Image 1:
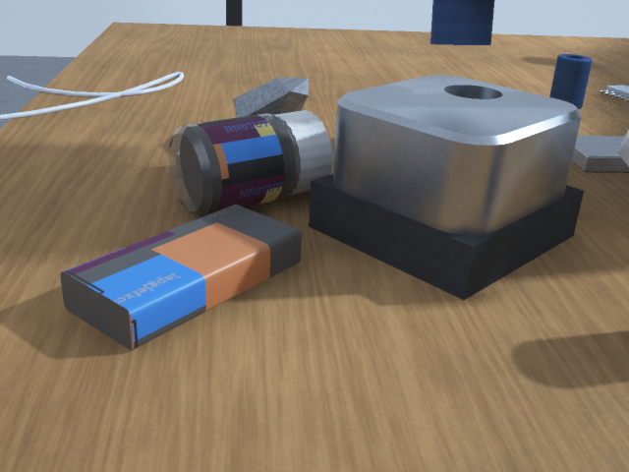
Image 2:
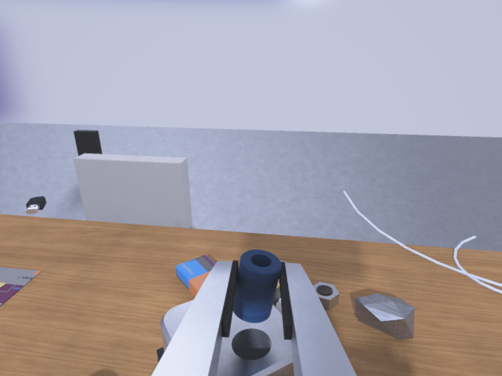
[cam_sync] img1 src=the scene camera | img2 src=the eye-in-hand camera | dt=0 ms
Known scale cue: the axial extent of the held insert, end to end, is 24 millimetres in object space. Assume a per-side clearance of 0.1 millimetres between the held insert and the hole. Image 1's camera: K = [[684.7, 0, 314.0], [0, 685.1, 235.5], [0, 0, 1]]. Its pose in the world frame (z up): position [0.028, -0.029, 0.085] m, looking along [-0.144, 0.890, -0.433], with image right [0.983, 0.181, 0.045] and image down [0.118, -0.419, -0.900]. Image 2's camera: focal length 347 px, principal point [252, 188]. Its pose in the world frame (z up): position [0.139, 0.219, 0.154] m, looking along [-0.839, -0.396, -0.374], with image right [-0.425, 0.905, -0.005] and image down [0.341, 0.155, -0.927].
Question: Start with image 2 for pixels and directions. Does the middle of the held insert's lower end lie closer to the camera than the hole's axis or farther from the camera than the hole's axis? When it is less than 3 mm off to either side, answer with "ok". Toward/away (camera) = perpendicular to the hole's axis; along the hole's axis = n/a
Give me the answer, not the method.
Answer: Farther

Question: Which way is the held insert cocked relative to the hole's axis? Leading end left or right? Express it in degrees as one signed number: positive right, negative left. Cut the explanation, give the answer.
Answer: -9

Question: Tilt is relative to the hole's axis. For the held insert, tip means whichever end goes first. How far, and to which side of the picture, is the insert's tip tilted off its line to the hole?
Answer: 9° to the left

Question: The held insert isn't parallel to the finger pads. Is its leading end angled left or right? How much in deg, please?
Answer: Left, 8 degrees

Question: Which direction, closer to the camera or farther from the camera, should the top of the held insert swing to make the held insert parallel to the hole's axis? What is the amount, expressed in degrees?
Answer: Farther, 1 degree

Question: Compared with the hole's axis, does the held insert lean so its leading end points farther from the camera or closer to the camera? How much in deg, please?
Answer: Farther, 1 degree
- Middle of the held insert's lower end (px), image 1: [460, 44]
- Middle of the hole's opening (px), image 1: [472, 91]
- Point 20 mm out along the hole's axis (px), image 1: [483, 19]
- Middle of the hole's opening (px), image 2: [251, 343]
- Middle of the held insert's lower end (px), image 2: [251, 308]
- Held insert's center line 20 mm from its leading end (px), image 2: [259, 269]
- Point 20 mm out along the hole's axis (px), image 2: [251, 305]
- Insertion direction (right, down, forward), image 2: [0.00, 0.93, 0.37]
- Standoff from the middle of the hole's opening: 13.2 mm
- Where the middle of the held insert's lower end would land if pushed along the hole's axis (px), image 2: [251, 332]
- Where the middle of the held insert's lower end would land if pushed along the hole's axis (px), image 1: [454, 92]
